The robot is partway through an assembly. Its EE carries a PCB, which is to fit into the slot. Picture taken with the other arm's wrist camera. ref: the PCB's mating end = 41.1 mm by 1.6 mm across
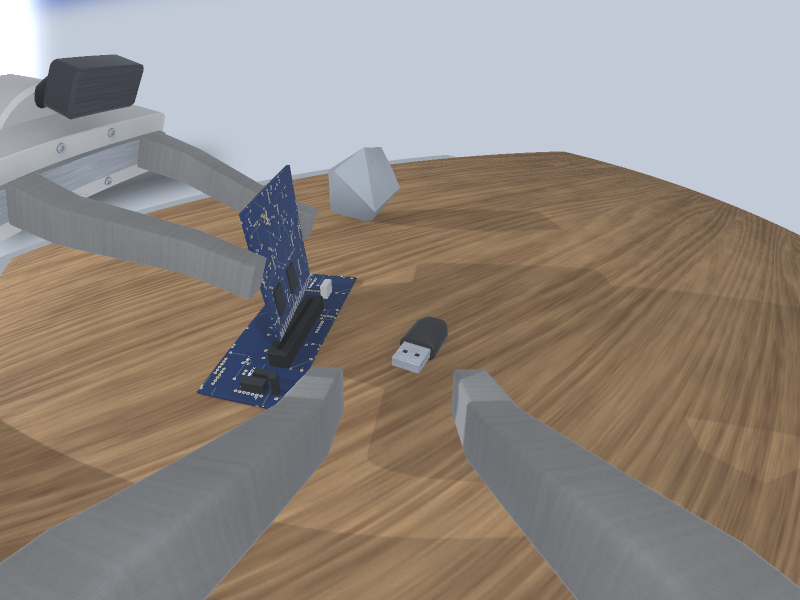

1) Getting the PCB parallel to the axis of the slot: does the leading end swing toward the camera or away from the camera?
Toward

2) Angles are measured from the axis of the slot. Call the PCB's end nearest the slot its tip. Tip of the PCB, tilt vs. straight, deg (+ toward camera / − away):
-9°

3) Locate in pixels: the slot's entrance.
[297, 321]

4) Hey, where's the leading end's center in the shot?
[295, 308]

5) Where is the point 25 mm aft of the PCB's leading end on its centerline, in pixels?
[283, 262]

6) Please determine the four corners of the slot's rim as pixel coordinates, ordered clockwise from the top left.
[310, 297], [314, 298], [281, 349], [276, 348]

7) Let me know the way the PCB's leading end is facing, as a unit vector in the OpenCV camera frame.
[0.03, 0.76, 0.65]

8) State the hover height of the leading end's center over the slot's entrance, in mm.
6.1

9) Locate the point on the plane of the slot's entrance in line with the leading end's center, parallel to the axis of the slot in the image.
[296, 319]

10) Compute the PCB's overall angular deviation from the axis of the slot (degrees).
11
